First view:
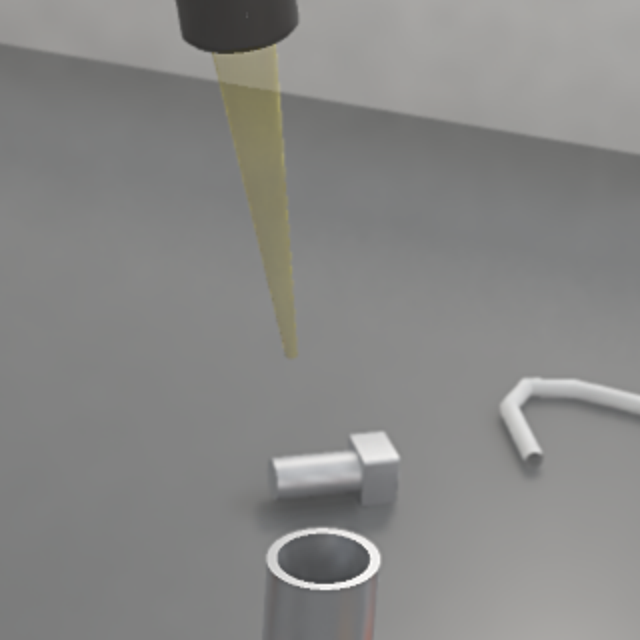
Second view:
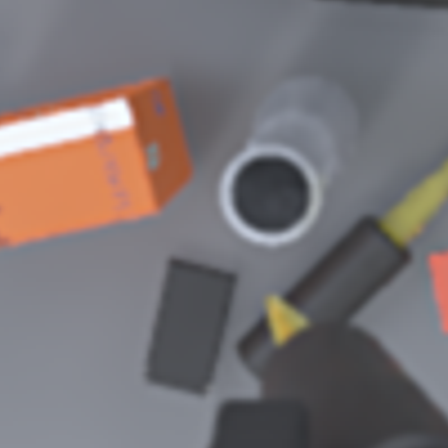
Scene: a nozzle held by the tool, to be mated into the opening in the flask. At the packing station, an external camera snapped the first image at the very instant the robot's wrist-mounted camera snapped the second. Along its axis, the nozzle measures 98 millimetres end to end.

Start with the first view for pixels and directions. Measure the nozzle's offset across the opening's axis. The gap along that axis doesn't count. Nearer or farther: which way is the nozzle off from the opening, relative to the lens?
Farther
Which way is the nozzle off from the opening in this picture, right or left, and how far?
Left, 6.6 mm
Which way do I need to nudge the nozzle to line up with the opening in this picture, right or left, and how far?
Right, 6.6 mm
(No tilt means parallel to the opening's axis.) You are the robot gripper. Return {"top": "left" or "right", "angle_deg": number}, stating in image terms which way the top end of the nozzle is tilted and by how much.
{"top": "left", "angle_deg": 10}
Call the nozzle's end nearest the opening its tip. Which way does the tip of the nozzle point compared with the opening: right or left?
Right
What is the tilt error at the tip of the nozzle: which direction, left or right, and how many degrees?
Right, 10°
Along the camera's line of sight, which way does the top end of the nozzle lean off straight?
Toward the camera
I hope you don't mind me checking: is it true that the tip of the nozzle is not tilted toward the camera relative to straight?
Yes
